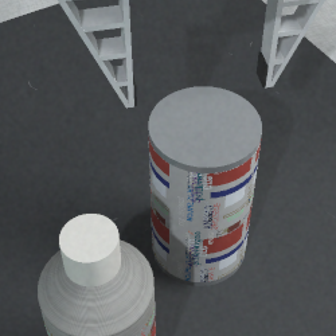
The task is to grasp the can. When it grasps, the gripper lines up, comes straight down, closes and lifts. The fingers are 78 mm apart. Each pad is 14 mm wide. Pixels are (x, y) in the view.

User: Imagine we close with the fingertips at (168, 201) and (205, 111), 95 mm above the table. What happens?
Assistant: It's held firmly, and lifts cleanly.
